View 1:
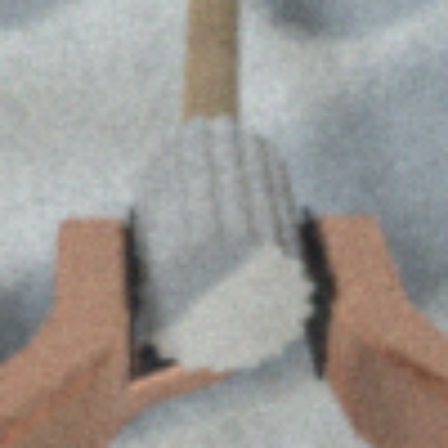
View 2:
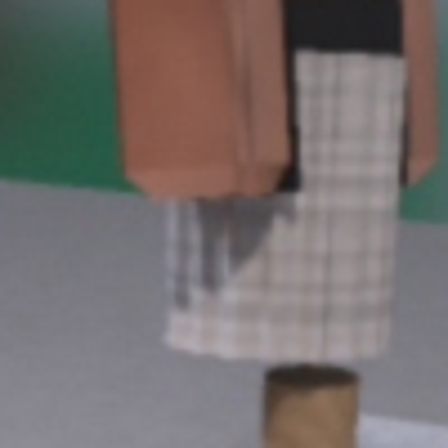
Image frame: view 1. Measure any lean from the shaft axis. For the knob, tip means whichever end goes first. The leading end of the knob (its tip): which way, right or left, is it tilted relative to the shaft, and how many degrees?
Left, 5°

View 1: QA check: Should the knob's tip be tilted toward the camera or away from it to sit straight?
The tip should be tilted 3° toward the camera.

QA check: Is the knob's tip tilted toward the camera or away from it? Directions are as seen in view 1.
The tip is tilted 3° away from the camera.

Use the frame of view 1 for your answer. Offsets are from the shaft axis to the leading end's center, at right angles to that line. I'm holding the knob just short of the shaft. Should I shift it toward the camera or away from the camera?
I should shift it away from the camera.

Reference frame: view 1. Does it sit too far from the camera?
No.
